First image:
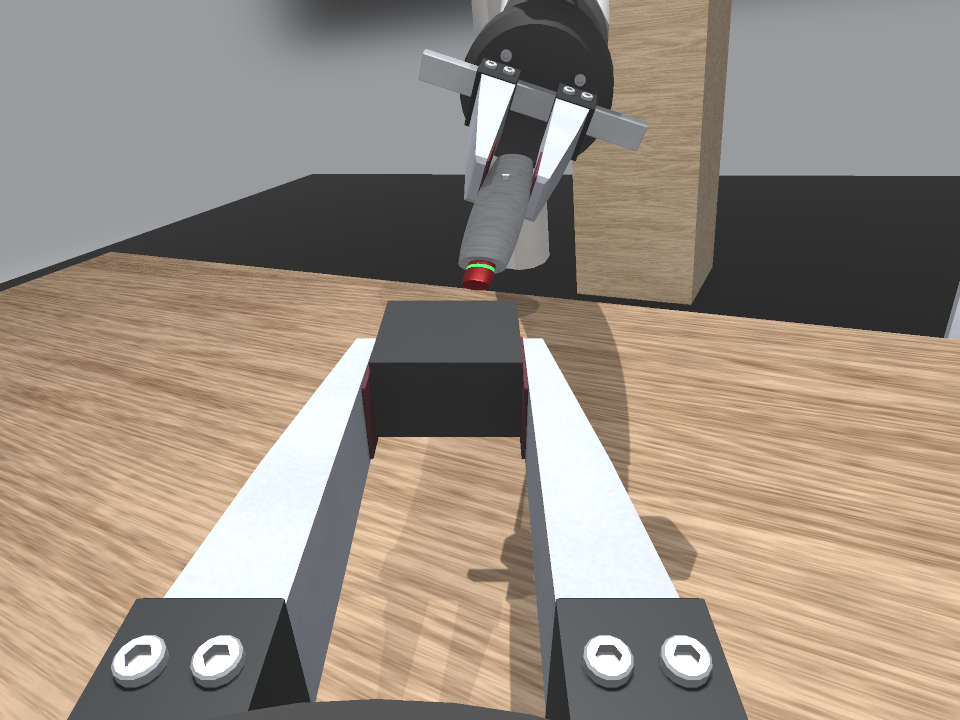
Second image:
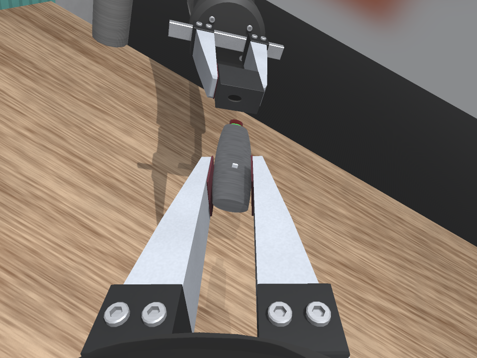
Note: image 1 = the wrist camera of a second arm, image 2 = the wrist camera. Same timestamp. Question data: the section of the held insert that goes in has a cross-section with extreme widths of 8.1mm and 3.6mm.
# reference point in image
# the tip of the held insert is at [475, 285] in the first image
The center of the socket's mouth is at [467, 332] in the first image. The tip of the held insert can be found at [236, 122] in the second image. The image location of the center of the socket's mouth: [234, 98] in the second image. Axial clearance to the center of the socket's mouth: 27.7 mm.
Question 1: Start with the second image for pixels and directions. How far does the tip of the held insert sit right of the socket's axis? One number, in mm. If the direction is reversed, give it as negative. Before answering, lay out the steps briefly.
Leading end at [236, 122], socket at [234, 98]
Gap along the axis ≈ 27.7 mm
Pushed straight in, it lands at [232, 97]
Its miss has a component of 2.2 px left
Scale that way ≈ 1.5 px/mm
Offset = 2.2 / 1.5 = 1.5 mm
Answer: -1.5

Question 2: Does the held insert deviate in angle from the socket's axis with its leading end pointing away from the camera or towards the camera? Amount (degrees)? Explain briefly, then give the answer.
Leading end at [236, 122]
50 mm back along its center line: [233, 164]
If it were straight, that would be at [245, 182]
The difference has a component of 17.5 px towards the camera
At about 1.48 px/mm, that's 17.5 / 1.48 = 11.8 mm
Its rear end leans asin(11.8 / 50) = 14° that way, so its leading end points away from the camera
Answer: 14 deg away

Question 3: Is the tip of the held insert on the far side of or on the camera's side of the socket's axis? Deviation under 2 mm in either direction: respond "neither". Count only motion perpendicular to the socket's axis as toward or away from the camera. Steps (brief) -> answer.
The second image: leading end at [236, 122], socket at [234, 98]
The first image: leading end at [475, 285], socket at [467, 332]
Let g be the gap along the axis, d the offset away from the second image's camera, and s the offset to the right in the second image
s ≈ -1.5 mm
In the second image it looks 13.9 mm out along the axis: 0.52 g + 0.85 d + 0.01 s = 13.9
In the first image it looks 13.2 mm out along the axis: 0.47 g - 0.84 d + 0.28 s = 13.2
Solving: g = 27.8 mm, d = -0.6 mm
Answer: neither

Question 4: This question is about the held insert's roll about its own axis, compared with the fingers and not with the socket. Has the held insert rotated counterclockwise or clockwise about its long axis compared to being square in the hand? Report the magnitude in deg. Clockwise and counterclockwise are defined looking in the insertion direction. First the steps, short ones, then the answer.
Across its leading end, its midline runs from [230, 120] to [242, 123]
Square in the fingers, that would run from [230, 122] to [242, 122]
So it's rolled about 15° clockwise
Answer: 15 deg clockwise

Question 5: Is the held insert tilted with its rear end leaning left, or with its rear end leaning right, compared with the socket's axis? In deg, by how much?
5 deg left

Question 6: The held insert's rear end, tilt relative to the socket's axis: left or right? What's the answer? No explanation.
left
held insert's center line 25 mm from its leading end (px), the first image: [490, 239]
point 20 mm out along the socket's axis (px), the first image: [469, 297]
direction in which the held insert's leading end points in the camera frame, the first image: [-0.17, 0.66, -0.73]
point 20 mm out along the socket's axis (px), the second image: [237, 115]
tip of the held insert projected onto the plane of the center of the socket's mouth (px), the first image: [474, 332]
